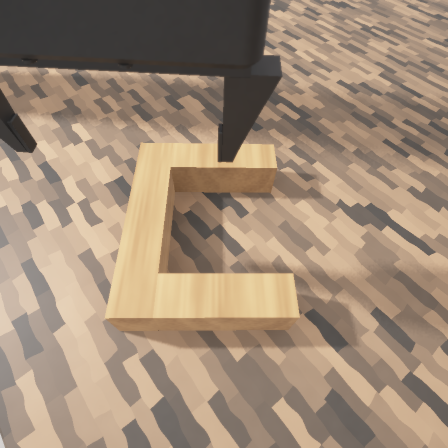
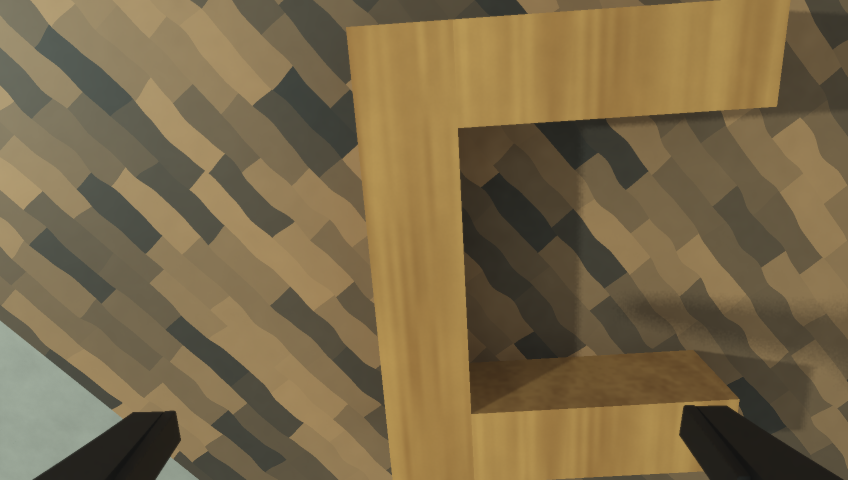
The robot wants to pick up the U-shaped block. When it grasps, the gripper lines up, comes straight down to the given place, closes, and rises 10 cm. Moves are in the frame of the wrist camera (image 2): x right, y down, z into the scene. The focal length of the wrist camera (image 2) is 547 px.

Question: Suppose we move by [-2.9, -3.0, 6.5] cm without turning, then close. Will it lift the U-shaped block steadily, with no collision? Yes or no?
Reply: Yes
